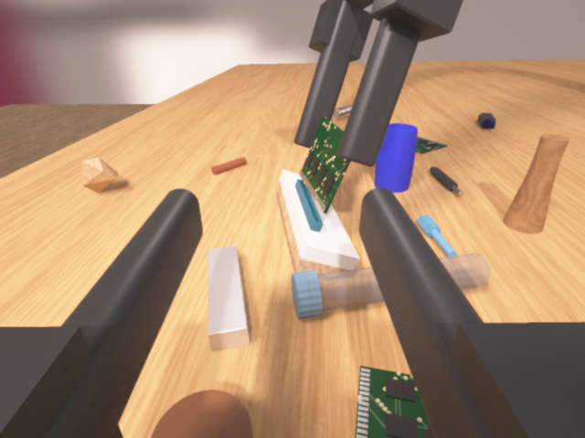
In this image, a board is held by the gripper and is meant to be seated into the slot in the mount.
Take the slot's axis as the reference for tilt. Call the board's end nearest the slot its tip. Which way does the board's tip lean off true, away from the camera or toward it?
Toward
